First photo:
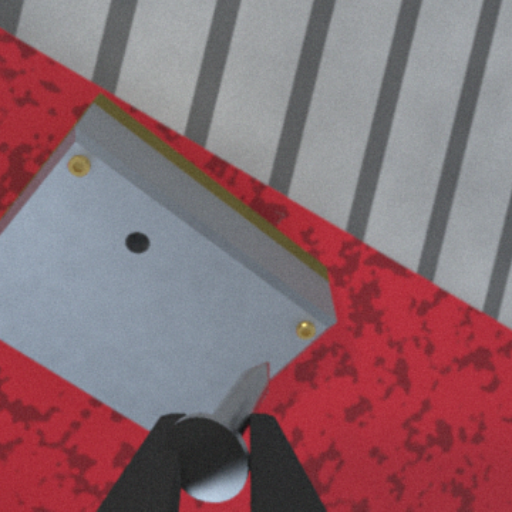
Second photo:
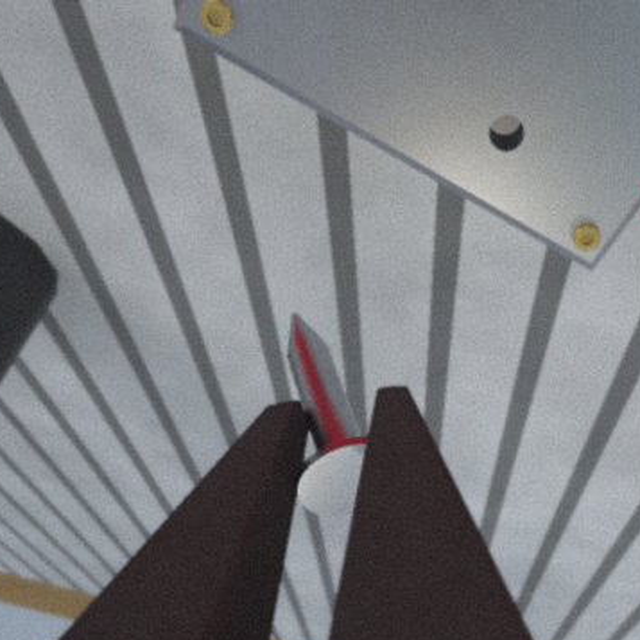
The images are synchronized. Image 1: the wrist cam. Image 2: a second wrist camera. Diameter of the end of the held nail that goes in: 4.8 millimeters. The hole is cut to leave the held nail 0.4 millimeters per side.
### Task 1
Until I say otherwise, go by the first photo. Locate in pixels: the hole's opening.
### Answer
(137, 242)
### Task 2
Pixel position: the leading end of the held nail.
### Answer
(267, 363)
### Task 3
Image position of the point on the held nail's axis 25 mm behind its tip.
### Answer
(209, 453)
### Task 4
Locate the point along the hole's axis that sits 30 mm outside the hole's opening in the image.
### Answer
(110, 327)
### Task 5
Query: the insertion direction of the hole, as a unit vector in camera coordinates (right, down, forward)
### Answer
[0.00, -0.40, 0.92]
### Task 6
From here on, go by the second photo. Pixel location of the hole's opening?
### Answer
(506, 133)
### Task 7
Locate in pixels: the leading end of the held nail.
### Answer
(294, 314)
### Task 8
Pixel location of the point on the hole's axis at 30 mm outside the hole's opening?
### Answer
(515, 206)
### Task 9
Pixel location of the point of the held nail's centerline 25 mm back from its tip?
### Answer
(348, 470)
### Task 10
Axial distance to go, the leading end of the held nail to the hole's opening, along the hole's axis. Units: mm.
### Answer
43.2 mm
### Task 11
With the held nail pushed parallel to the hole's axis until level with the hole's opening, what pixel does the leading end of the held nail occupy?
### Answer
(341, 184)
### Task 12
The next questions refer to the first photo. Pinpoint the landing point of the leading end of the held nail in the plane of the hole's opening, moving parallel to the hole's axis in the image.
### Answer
(260, 230)
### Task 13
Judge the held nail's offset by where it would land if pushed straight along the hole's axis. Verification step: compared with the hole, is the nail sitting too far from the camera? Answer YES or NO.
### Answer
NO
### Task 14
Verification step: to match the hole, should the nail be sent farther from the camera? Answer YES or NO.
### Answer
YES
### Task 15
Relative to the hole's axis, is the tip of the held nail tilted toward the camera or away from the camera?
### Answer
away
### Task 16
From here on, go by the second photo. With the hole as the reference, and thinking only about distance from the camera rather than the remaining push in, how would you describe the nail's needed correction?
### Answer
Closer to the camera
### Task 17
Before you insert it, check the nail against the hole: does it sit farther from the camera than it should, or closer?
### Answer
Farther
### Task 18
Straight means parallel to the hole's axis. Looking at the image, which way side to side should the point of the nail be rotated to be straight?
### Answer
Right
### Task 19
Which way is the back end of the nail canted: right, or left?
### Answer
It's canted right.
